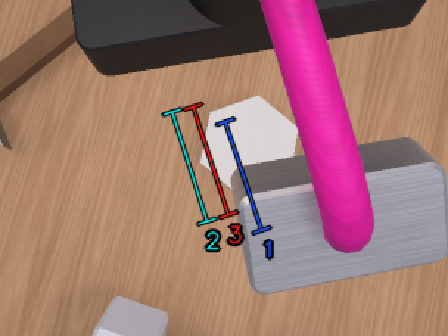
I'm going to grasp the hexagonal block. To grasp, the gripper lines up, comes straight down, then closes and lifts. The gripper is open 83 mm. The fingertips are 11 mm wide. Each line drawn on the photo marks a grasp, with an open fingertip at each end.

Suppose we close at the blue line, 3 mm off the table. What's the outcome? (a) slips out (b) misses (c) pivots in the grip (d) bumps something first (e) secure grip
d
